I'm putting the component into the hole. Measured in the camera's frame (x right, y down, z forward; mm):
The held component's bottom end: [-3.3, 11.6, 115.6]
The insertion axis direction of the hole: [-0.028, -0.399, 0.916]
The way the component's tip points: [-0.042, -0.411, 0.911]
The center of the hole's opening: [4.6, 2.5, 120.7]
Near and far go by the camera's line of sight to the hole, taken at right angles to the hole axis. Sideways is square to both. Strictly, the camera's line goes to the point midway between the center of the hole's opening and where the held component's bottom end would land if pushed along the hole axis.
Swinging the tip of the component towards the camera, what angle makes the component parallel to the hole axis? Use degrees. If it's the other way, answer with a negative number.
-1
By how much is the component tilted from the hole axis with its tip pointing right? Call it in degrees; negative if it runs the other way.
-1
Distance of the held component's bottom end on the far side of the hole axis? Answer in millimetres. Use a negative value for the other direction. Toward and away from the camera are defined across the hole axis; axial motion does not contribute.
+5.8
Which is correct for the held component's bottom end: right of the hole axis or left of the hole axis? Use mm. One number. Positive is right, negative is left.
-8.5
